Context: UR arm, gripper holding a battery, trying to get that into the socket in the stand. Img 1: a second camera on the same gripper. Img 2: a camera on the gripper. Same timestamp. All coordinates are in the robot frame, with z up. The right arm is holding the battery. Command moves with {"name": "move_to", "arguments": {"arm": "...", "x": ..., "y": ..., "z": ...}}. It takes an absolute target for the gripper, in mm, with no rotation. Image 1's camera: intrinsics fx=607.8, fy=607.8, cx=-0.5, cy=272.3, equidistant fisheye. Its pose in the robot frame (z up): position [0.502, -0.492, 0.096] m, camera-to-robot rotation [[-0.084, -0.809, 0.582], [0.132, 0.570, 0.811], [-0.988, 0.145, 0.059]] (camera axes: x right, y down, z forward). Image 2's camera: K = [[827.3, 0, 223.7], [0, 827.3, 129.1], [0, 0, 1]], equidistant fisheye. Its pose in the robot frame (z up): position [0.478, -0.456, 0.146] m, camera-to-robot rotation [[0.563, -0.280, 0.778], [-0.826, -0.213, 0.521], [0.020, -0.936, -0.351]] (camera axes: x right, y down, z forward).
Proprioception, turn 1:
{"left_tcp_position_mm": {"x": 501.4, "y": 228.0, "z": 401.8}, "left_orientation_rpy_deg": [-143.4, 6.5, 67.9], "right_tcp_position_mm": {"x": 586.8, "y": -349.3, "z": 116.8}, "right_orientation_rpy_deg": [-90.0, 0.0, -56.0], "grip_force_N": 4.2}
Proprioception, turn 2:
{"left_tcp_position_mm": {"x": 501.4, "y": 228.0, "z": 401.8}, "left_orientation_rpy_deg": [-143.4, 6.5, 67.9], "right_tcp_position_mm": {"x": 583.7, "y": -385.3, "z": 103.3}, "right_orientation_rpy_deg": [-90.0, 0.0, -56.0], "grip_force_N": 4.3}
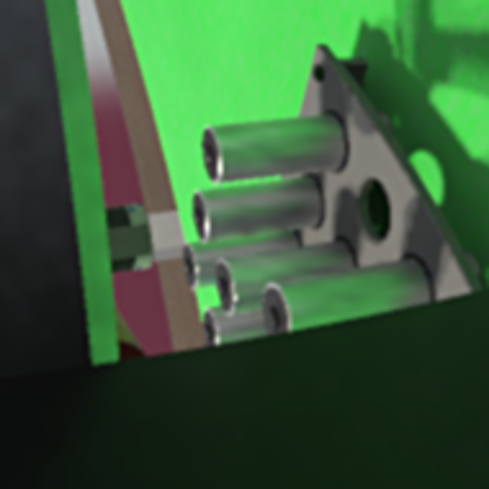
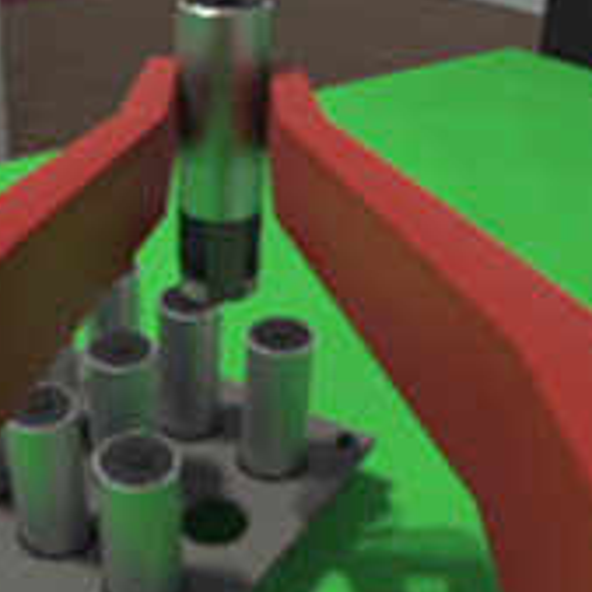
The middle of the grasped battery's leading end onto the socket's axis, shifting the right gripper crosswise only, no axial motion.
{"name": "move_to", "arguments": {"arm": "right", "x": 580.0, "y": -387.7, "z": 103.3}}
